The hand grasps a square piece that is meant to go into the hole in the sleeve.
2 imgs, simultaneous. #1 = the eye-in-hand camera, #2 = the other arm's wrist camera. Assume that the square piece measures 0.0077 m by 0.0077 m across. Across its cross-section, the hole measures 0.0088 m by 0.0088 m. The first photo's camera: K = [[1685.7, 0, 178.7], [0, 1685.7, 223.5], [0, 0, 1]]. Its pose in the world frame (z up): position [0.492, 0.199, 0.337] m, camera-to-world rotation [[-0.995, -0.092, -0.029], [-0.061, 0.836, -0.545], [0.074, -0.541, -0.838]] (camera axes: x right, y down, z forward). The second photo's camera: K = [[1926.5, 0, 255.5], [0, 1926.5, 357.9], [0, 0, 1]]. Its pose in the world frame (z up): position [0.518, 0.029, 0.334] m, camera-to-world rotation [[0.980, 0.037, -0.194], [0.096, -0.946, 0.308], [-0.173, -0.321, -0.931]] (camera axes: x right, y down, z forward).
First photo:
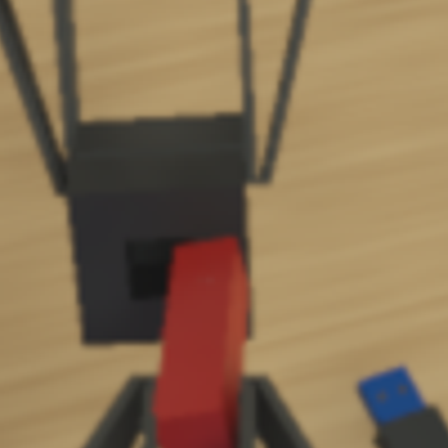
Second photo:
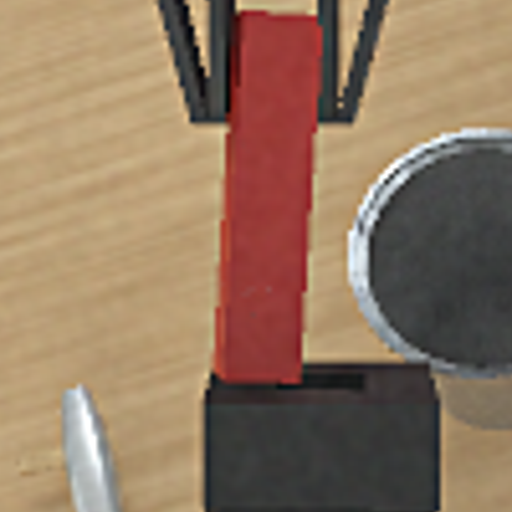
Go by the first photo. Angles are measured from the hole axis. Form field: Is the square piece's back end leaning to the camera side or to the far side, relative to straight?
The back end leans 3° to the far side.
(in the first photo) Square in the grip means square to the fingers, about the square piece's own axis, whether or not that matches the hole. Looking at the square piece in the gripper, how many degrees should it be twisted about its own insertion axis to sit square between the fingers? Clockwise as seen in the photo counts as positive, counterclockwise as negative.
14°
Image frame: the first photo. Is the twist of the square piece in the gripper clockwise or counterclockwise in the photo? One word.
counterclockwise
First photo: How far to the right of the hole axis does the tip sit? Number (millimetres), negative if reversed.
7
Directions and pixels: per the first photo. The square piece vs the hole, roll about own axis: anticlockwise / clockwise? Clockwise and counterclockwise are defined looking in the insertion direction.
anticlockwise
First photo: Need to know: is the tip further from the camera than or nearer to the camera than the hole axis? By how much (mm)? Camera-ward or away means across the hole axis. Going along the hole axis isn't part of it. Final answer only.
1 mm nearer
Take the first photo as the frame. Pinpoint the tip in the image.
(212, 267)
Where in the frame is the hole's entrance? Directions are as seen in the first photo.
(161, 268)
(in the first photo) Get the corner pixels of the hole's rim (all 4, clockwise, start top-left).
(124, 240), (193, 236), (198, 296), (130, 299)
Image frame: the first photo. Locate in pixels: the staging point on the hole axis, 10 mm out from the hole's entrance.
(159, 309)
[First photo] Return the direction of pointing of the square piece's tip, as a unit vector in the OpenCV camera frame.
[0.07, -0.52, 0.85]
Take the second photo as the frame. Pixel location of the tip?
(255, 375)
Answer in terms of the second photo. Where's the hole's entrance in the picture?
(321, 381)
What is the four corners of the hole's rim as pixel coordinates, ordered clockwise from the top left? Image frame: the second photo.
(278, 373), (364, 373), (366, 390), (276, 389)
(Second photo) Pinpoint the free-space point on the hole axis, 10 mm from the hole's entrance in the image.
(322, 282)
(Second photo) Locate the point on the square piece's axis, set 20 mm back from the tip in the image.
(268, 174)
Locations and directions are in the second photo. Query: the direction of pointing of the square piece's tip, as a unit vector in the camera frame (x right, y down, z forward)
[-0.06, 0.99, 0.13]
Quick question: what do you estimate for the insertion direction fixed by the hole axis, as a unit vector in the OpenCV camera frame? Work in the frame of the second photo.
[0.00, 0.98, 0.18]
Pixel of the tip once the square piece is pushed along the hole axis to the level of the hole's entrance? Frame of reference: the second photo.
(255, 381)
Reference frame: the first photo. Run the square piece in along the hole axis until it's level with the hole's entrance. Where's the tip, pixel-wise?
(212, 265)
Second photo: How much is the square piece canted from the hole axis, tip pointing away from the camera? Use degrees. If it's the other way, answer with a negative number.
-3
